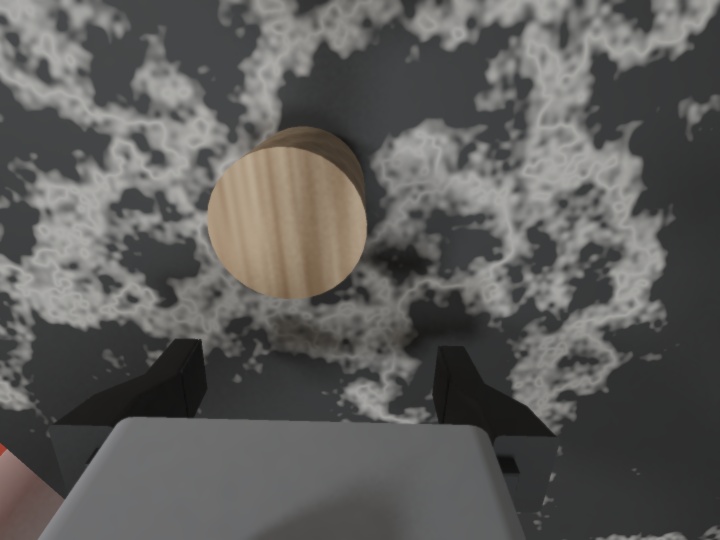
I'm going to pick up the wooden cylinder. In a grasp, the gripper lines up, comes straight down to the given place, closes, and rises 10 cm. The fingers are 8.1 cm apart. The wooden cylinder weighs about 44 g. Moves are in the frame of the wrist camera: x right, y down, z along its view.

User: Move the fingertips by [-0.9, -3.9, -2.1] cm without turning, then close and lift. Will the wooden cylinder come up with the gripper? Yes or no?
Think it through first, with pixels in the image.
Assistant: Open fingertips: [152, 251] and [417, 259]
Their height above the table: 3.8 cm
Way in: clear.
The fingers overlap it by 1.0 cm from their tips.
Width at the pads: 4.3 cm
Once gripped, the pads press on it head-on.
Weight: about 44 g
Center of mass: [298, 204], 1.2 cm horizontally from the middle of where it's gripped
The pads can hold that.
Answer: Yes
